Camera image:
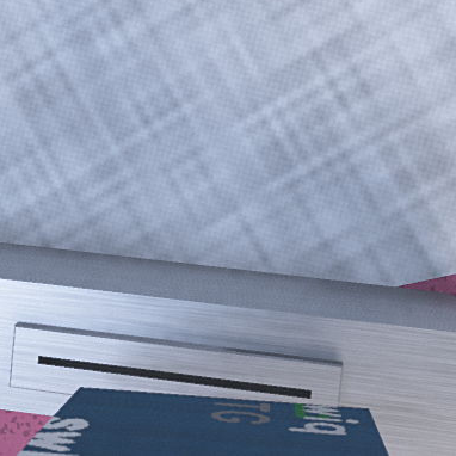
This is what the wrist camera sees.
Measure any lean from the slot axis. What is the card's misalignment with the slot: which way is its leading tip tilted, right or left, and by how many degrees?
Right, 2 degrees

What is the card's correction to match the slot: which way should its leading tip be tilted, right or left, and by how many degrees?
Left, 2 degrees

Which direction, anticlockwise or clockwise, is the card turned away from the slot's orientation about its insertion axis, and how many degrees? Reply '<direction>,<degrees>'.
anticlockwise,3

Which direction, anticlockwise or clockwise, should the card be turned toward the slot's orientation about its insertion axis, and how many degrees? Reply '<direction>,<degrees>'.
clockwise,3

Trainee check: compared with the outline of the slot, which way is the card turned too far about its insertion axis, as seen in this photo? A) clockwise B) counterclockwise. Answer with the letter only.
B

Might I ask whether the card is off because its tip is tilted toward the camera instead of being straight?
No

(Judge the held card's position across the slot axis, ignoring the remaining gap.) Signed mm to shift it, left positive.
10.1 mm
